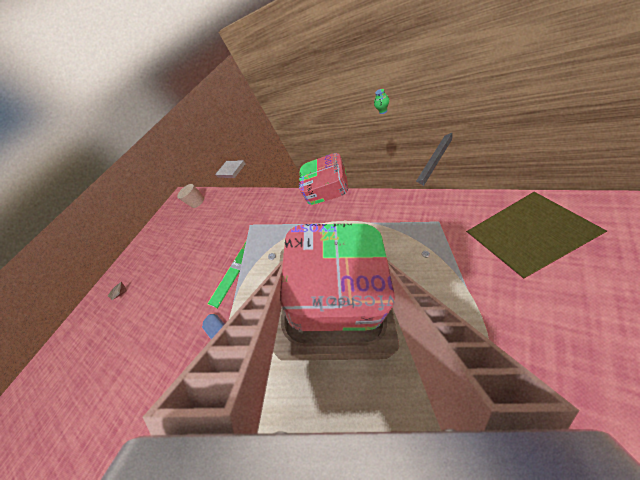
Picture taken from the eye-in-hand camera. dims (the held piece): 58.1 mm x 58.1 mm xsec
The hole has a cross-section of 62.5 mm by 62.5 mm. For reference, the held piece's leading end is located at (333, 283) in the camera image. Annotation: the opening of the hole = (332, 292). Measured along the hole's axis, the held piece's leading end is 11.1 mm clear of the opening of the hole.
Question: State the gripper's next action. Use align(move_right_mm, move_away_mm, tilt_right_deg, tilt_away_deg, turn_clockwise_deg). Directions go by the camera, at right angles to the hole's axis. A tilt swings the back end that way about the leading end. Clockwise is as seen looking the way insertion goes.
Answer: align(-0.1, -1.2, 0, 0, 0)
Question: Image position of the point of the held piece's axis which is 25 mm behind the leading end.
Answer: (335, 263)
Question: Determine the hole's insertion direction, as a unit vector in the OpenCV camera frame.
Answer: [0.01, 0.59, 0.80]
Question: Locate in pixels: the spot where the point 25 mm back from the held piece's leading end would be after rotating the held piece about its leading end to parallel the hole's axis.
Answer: (335, 263)
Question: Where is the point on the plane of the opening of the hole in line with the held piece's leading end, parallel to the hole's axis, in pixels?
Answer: (332, 290)
